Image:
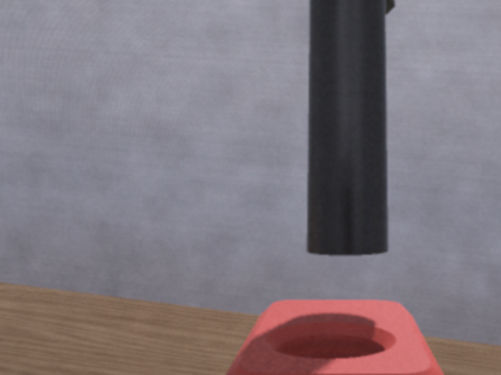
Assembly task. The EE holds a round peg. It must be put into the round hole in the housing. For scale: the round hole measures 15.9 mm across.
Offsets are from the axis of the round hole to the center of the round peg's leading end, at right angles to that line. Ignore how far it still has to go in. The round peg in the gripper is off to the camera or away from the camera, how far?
Away from the camera, 15.5 mm.
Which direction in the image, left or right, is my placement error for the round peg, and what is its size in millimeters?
Right, 2.4 mm
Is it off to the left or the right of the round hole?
right
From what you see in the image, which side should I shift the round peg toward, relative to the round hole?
The left
